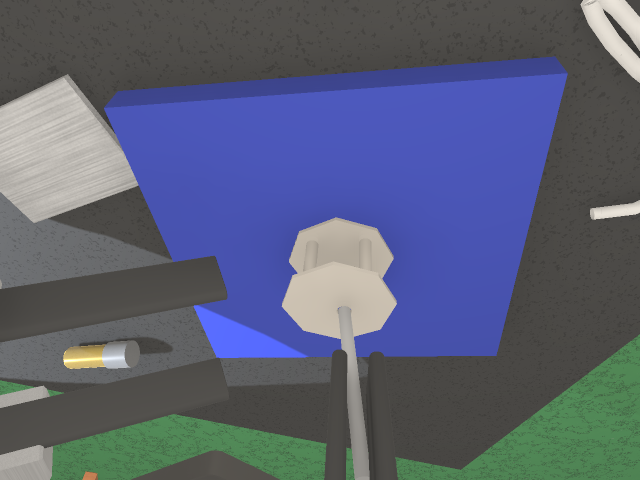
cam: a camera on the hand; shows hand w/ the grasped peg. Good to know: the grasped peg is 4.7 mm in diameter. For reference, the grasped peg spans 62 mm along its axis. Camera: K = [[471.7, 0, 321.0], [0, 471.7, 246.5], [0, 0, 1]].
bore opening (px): (344,311)
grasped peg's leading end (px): (344,310)
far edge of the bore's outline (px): (344,315)
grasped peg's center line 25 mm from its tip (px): (350,367)
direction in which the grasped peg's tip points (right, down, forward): [-0.05, -0.68, 0.73]
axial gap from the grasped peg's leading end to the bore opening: 1.4 mm
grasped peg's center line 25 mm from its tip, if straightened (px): (342,367)
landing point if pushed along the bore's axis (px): (344,307)
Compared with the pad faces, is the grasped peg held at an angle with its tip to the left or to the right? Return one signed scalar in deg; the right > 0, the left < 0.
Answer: -7
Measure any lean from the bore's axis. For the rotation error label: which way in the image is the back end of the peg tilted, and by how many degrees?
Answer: Right, 7°
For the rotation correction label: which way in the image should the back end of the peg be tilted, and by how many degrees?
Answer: Left, 7°
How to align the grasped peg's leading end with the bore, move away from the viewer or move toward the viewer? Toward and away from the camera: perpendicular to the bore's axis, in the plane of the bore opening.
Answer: away
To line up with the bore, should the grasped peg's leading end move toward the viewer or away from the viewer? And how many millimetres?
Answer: 2.4 mm away
